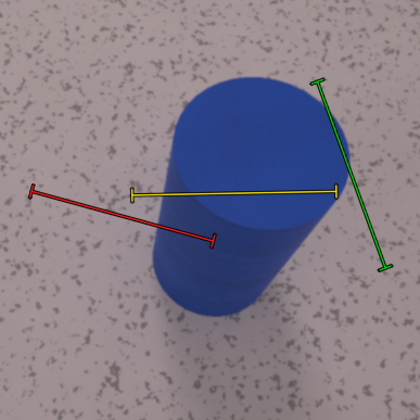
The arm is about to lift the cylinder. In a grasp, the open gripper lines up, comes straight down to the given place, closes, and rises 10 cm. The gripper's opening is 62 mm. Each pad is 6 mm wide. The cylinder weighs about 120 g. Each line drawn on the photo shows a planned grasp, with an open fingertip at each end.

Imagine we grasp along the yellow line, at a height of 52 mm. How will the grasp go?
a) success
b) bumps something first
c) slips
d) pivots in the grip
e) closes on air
a
